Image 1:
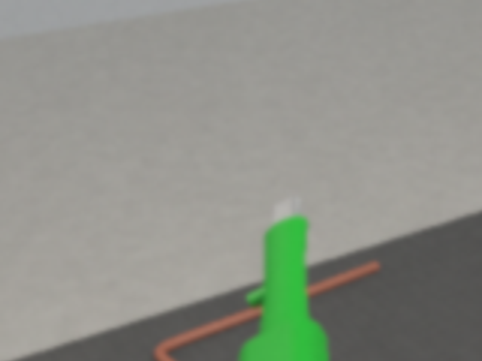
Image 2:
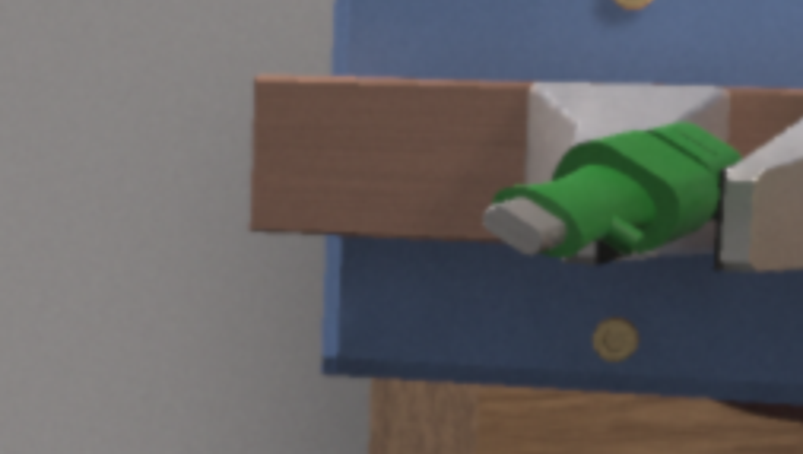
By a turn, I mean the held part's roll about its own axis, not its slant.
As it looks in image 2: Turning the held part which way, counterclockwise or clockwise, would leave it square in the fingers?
Counterclockwise
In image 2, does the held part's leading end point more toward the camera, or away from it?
Toward
